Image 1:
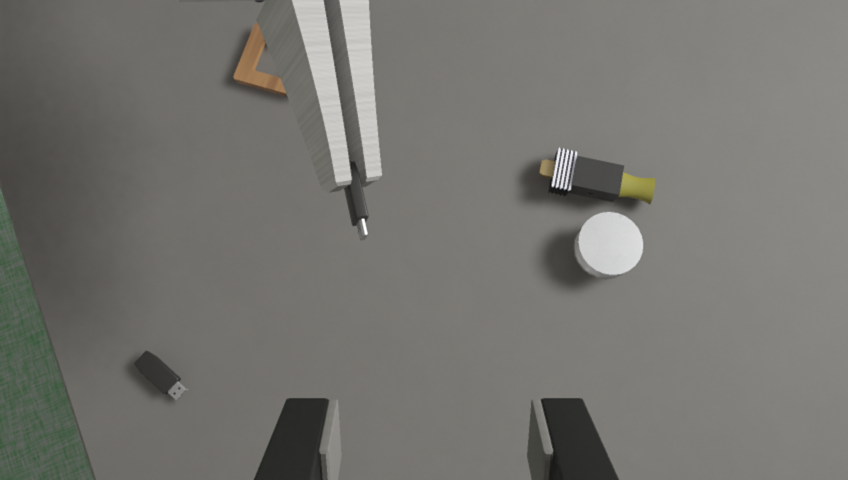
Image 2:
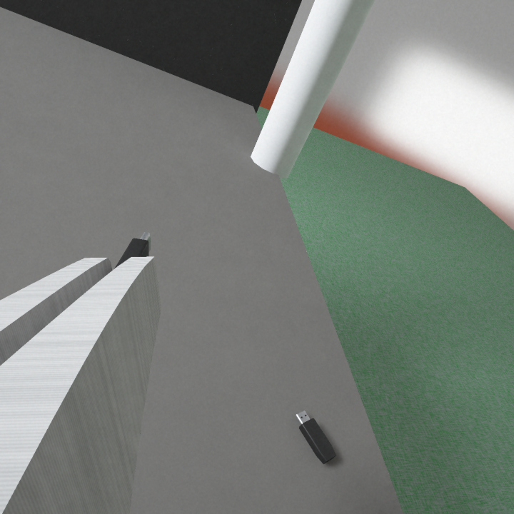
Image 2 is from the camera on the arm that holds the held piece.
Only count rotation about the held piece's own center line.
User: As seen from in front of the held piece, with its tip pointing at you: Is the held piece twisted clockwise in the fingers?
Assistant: No

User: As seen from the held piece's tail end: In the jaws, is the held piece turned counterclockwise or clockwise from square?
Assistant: Clockwise
